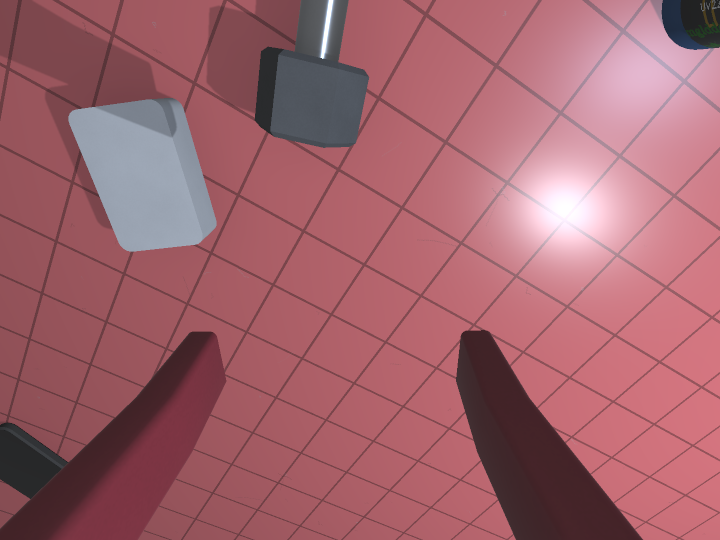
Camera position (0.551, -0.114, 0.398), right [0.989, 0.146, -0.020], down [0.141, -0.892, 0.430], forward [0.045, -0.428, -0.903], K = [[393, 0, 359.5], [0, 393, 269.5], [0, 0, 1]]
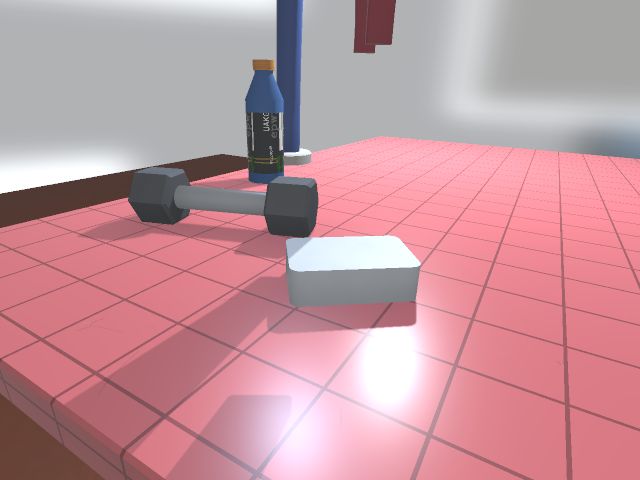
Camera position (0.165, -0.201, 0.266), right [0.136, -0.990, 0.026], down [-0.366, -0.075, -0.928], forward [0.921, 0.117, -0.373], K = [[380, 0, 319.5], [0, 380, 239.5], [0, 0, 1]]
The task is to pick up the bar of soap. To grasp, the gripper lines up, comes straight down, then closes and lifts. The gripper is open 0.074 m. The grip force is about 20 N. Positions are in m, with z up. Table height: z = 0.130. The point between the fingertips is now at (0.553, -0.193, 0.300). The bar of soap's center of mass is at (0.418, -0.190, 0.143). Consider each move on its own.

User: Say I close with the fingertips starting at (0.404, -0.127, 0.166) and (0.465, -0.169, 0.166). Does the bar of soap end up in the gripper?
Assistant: No

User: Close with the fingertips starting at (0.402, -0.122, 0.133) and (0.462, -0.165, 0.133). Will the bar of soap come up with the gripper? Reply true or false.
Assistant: false

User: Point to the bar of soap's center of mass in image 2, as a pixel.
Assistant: (348, 267)

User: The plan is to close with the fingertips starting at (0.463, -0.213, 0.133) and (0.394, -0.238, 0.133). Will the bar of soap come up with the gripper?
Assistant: Yes.

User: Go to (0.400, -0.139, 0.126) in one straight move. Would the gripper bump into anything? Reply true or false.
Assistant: true

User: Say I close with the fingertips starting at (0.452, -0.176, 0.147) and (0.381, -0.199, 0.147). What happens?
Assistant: It's held firmly, and lifts cleanly.

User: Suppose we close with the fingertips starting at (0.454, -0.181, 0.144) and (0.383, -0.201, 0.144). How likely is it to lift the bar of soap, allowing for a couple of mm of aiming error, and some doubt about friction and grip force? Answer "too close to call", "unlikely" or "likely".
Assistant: likely

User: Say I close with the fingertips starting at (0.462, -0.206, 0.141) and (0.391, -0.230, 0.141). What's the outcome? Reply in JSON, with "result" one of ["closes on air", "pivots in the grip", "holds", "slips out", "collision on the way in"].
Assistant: {"result": "holds"}

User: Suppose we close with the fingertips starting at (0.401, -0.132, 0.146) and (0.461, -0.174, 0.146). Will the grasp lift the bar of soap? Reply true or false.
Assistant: false
